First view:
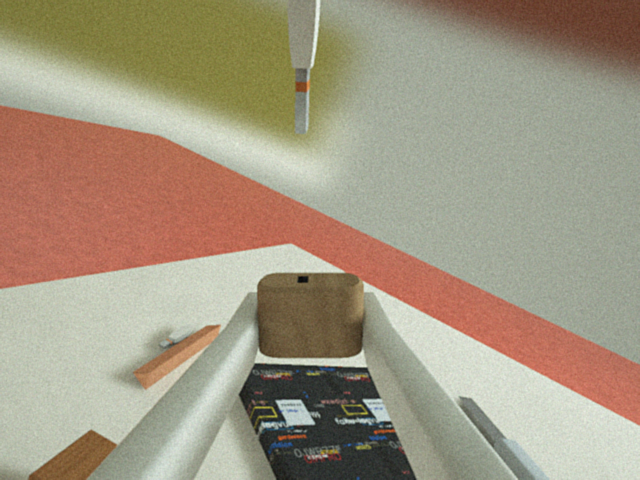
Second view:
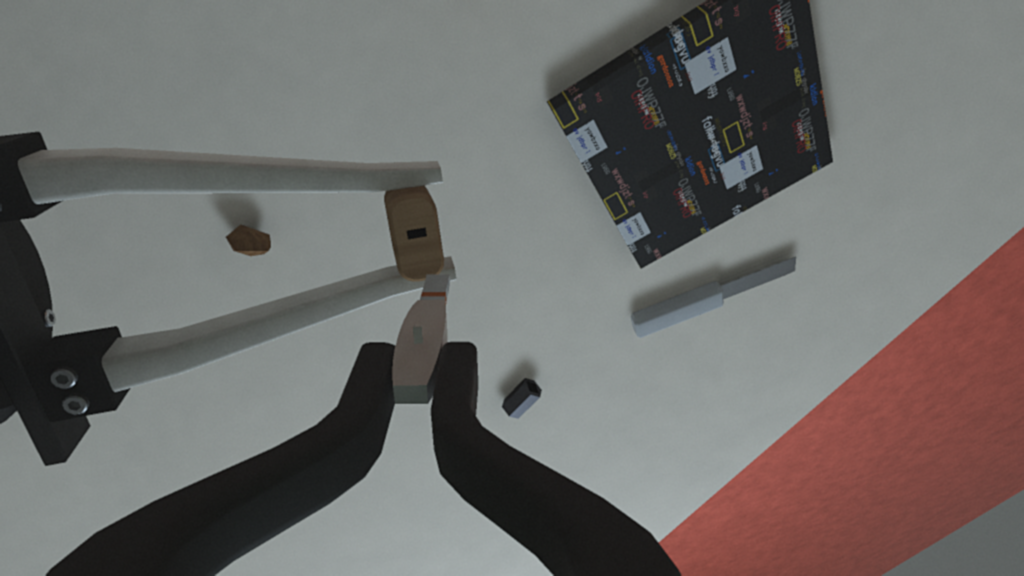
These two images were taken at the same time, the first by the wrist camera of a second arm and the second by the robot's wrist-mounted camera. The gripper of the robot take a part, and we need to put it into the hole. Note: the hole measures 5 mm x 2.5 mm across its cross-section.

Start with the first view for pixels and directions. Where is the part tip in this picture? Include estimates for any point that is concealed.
(301, 131)
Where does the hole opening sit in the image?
(302, 279)
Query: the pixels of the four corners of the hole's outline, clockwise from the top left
(297, 275), (308, 275), (308, 282), (296, 282)
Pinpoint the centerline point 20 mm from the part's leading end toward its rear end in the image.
(303, 25)
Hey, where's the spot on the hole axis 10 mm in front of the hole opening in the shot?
(302, 235)
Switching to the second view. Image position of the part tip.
(438, 278)
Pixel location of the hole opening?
(416, 233)
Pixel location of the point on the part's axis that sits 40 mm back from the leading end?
(411, 393)
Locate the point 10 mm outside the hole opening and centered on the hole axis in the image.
(421, 246)
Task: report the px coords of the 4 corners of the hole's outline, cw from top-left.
(406, 230), (425, 227), (427, 236), (407, 239)
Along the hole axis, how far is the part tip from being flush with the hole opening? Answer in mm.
32.2 mm
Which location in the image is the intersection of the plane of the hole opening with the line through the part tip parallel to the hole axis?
(420, 232)
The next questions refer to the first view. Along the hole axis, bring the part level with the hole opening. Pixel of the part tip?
(302, 277)
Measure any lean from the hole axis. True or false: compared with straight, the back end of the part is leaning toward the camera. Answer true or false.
true
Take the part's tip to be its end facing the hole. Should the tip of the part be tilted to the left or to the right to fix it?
The tip should be tilted to the right.
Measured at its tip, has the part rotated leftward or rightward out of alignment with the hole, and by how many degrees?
Leftward, 2°
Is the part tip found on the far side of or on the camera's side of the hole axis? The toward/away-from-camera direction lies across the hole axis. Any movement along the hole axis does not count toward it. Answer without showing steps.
Far side
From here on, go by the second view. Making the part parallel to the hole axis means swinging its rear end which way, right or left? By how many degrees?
Right, 15°
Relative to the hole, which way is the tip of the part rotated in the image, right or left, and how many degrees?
Right, 15 degrees
